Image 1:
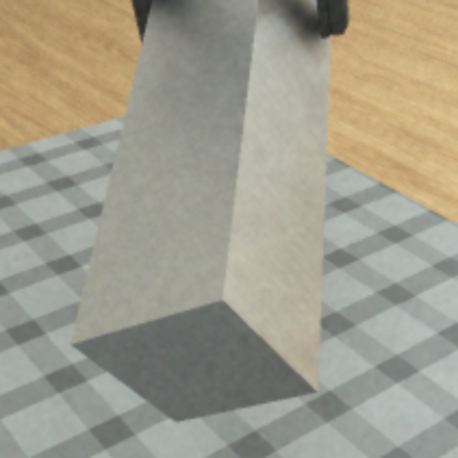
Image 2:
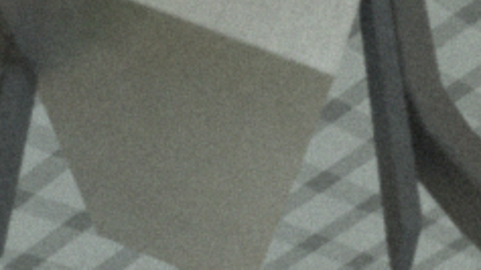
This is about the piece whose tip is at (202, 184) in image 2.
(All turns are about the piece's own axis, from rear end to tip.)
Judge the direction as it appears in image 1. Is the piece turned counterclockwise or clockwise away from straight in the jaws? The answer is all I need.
Counterclockwise
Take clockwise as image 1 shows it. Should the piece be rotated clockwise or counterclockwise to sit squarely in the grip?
Clockwise
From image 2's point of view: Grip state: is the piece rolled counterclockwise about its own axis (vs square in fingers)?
No
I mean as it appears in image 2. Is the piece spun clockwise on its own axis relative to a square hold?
Yes
